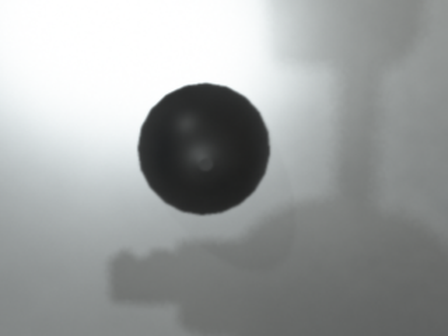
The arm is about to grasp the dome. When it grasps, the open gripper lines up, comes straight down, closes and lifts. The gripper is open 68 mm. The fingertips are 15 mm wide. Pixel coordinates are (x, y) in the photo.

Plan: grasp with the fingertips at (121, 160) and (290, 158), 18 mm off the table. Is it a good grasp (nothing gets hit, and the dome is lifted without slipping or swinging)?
No
